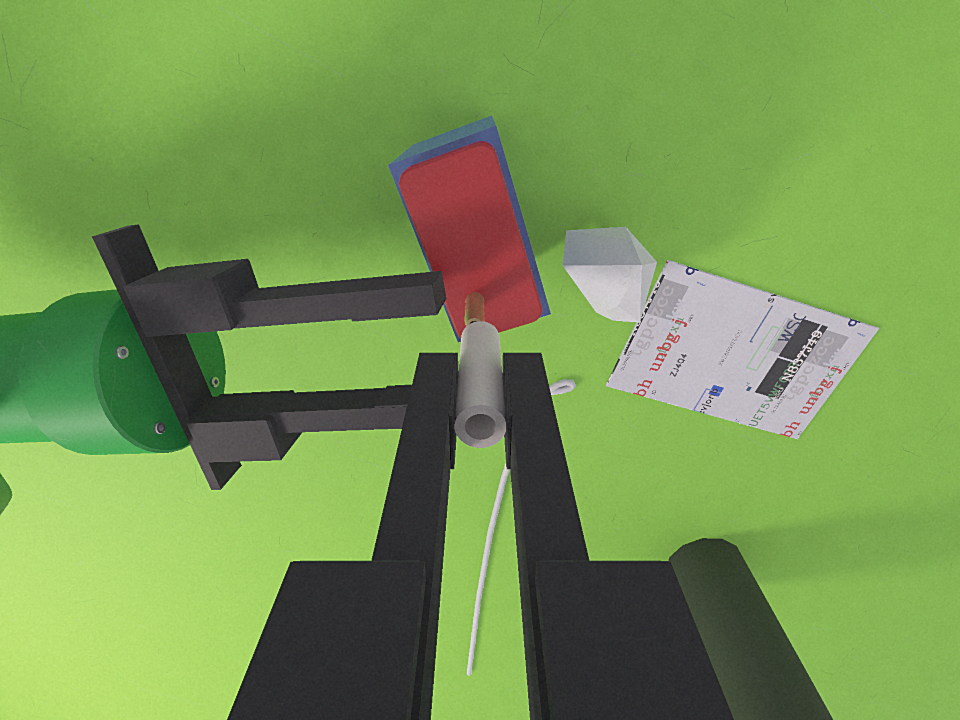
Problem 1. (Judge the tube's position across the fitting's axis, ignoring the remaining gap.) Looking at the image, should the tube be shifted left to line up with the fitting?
Yes
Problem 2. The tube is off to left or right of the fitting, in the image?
Right
